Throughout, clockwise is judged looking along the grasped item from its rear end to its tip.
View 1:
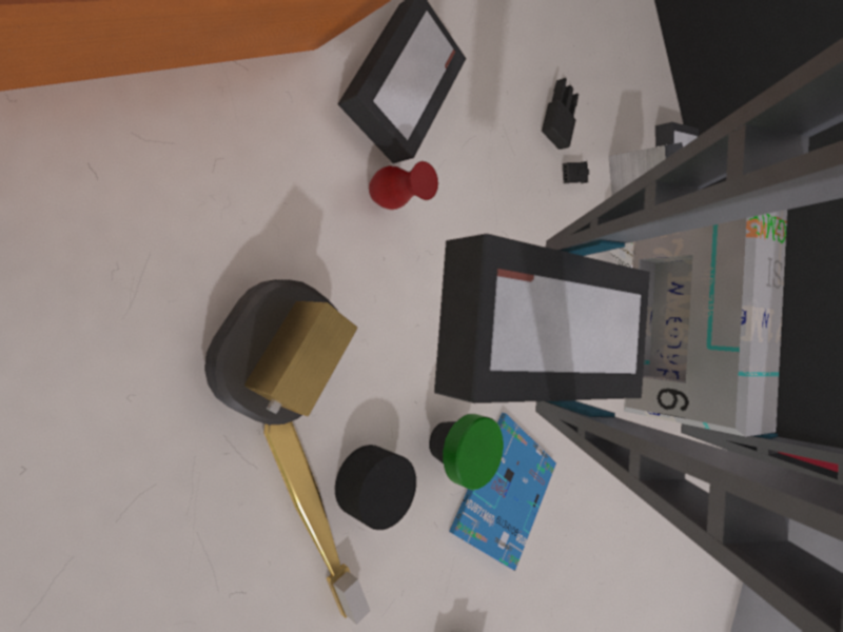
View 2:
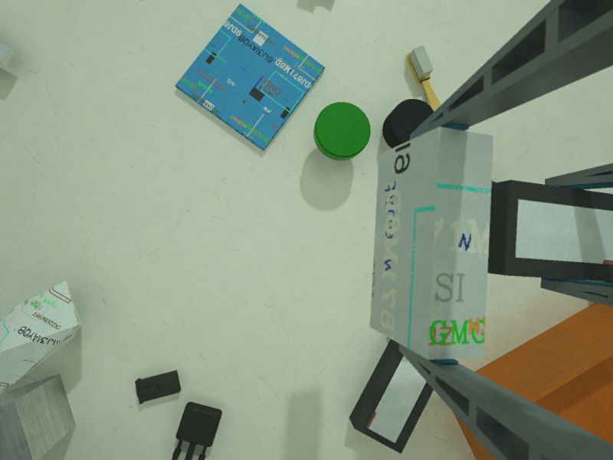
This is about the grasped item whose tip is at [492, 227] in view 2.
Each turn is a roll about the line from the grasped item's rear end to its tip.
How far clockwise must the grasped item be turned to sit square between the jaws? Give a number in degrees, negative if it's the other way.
0.0
